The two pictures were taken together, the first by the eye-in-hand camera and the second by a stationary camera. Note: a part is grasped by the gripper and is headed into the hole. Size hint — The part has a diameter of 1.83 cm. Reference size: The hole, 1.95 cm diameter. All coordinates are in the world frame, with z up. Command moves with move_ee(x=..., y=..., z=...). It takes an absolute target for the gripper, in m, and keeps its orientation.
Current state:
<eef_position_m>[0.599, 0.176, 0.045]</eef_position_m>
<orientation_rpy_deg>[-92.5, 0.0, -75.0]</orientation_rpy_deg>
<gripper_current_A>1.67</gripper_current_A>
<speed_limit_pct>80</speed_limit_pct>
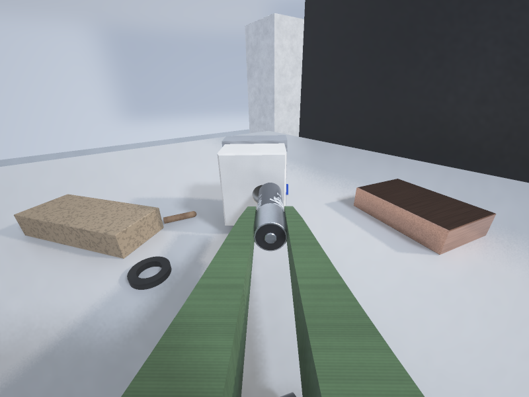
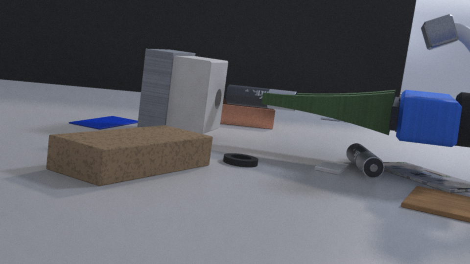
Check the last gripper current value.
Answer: 1.67 A
